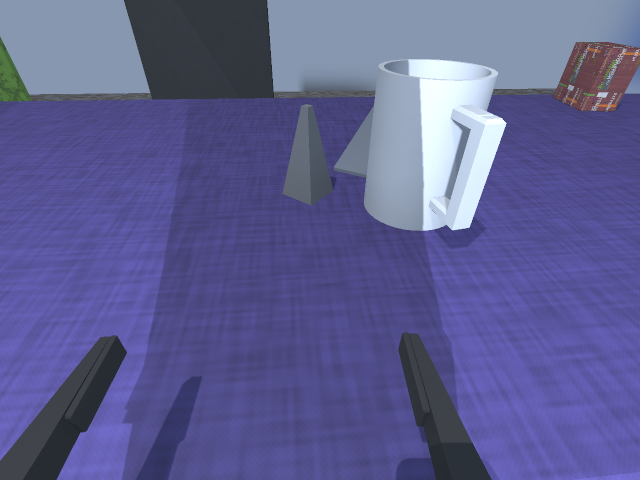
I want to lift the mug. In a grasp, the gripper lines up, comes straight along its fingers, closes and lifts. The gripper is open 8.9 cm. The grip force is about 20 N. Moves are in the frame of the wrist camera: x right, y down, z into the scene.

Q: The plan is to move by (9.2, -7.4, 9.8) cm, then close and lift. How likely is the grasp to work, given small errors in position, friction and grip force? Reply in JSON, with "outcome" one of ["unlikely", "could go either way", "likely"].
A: {"outcome": "likely"}

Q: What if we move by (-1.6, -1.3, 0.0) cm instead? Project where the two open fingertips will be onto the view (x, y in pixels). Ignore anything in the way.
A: (74, 301) and (351, 298)

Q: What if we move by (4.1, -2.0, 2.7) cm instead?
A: (265, 271) and (483, 270)

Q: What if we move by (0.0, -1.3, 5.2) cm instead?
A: (188, 281) and (373, 280)

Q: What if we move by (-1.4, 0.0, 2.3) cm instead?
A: (123, 324) and (351, 322)
